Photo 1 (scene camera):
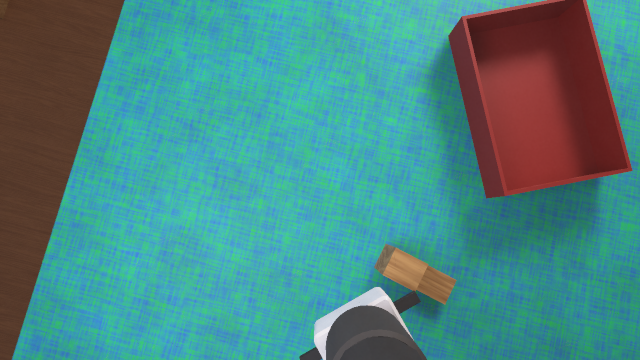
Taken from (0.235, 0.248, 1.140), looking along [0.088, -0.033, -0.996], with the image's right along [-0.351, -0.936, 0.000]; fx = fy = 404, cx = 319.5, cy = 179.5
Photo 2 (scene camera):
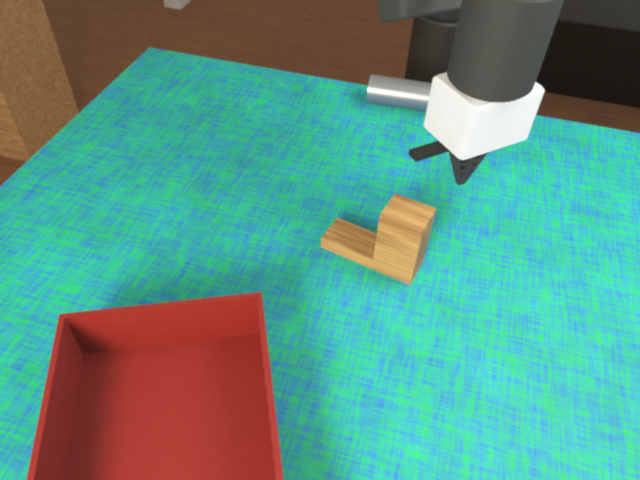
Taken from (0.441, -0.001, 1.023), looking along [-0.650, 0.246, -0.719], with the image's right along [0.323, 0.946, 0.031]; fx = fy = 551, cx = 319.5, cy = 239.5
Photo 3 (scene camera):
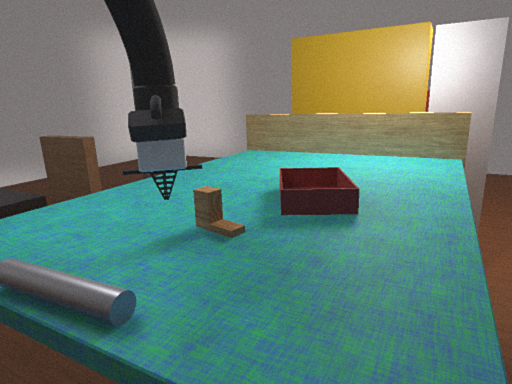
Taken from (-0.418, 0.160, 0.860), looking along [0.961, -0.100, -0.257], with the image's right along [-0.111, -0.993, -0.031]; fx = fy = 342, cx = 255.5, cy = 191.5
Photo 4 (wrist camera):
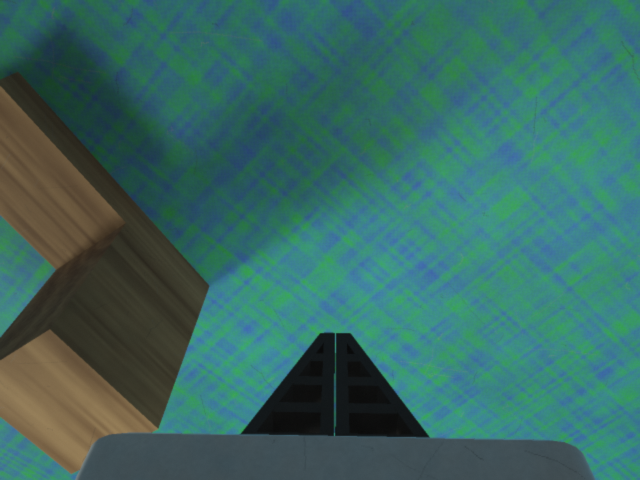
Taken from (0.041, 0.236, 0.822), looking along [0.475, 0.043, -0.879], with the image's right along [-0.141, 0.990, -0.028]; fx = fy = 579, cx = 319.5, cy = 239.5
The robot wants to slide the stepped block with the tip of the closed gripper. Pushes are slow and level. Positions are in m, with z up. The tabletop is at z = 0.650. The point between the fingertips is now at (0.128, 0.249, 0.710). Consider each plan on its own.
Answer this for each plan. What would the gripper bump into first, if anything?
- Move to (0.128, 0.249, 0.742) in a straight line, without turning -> Nothing
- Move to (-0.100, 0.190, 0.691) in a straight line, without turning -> Nothing
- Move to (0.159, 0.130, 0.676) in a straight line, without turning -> The stepped block
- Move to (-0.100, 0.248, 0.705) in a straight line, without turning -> Nothing
